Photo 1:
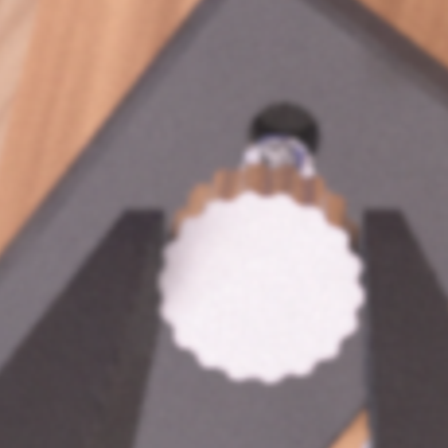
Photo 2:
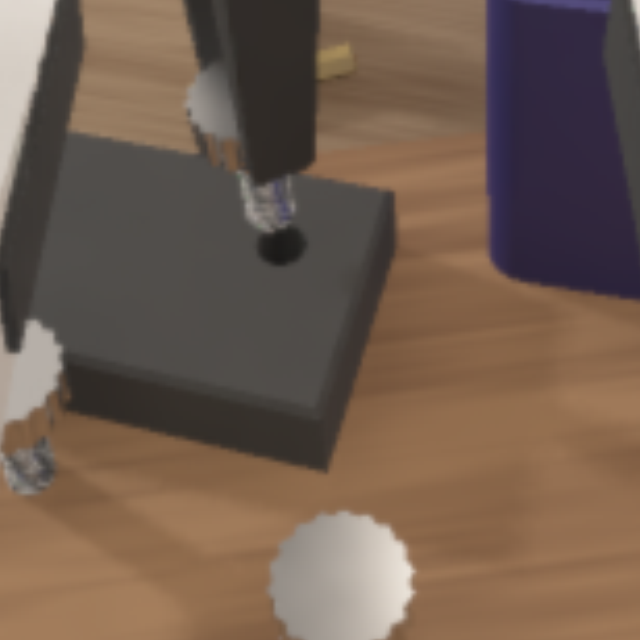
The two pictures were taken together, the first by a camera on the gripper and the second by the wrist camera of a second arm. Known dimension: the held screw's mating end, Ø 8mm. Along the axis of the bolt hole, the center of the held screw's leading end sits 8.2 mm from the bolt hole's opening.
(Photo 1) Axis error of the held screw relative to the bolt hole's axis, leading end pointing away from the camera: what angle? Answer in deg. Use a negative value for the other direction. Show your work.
Leading end at (277, 168)
20 mm back along its center line: (266, 248)
If it were straight, that would be at (271, 239)
The difference has a component of 9.6 px away from the camera
At about 9.55 px/mm, that's 9.6 / 9.55 = 1.0 mm
Its rear end leans asin(1.0 / 20) = 3° that way, so its leading end points towards the camera
=> -3
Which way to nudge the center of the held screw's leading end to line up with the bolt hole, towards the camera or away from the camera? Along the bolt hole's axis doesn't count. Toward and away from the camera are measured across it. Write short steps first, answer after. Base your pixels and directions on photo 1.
Photo 1: leading end at (277, 168), bolt hole at (284, 137)
Photo 2: leading end at (271, 212), bolt hole at (281, 244)
Let g be the gap along the axis, d the offset away from photo 1's camera, and s the offset to the right in photo 1
s ≈ -0.4 mm
In photo 1 it looks 3.5 mm out along the axis: 0.33 g + 0.95 d = 3.5
In photo 2 it looks 5.3 mm out along the axis: 0.62 g - 0.13 d - 0.78 s = 5.3
Solving: g = 8.2 mm, d = 0.8 mm
=> towards
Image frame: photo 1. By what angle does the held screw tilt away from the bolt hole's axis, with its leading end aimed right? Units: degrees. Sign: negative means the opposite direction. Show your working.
Leading end at (277, 168)
20 mm back along its center line: (266, 248)
If it were straight, that would be at (271, 239)
The difference has a component of 4.2 px left
At about 10.17 px/mm, that's 4.2 / 10.17 = 0.4 mm
Its rear end leans asin(0.4 / 20) = 1° that way, so its leading end points right
=> 1
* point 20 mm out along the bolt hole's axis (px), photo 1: (278, 200)
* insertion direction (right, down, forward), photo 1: [0.00, -0.20, 0.98]
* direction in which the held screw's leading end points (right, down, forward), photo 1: [0.03, -0.25, 0.97]
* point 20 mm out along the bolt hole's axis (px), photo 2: (271, 166)
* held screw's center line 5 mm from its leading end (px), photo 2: (267, 193)
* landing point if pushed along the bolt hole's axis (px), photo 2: (276, 244)
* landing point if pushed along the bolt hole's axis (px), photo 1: (279, 143)
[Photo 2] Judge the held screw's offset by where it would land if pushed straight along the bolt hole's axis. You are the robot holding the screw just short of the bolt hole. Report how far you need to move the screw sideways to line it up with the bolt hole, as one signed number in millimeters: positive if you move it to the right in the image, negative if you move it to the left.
+0.9 mm
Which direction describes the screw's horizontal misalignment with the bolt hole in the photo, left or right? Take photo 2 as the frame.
Left
